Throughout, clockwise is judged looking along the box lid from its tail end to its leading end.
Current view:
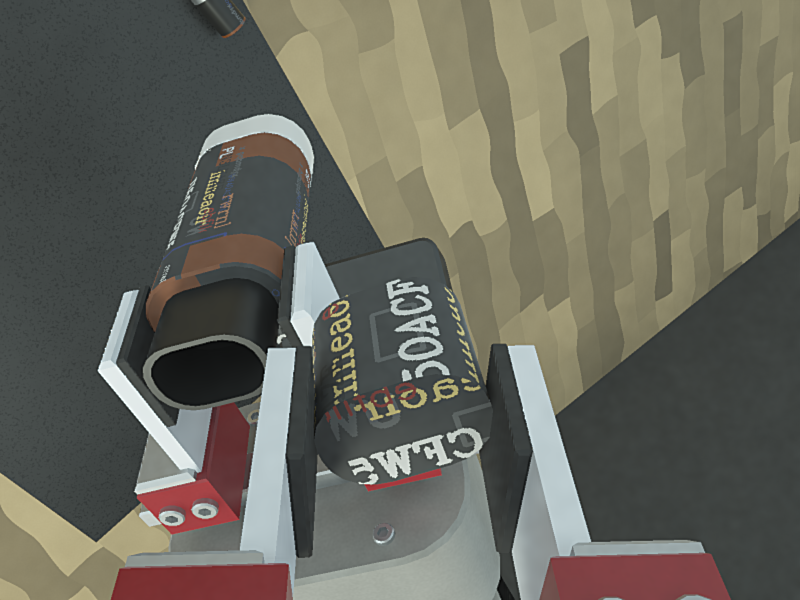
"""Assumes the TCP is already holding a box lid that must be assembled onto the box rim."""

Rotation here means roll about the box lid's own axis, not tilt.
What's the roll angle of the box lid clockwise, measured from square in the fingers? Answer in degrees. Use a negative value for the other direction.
-17.9
